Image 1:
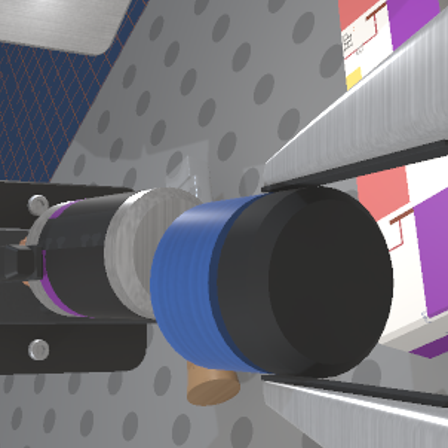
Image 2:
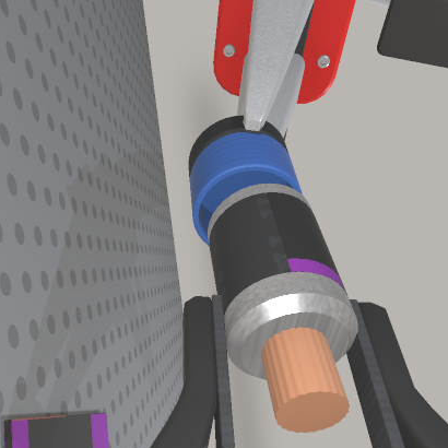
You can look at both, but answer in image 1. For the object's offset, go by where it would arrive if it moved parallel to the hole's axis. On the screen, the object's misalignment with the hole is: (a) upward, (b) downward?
(a) upward
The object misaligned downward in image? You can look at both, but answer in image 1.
No
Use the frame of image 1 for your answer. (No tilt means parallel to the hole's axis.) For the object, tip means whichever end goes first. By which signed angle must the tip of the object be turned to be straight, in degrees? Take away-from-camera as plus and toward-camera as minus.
-1.8°
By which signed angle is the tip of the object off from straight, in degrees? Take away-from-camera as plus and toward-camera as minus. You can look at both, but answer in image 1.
+1.8°
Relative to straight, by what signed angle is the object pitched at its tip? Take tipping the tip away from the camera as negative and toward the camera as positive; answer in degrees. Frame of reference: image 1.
-1.8°
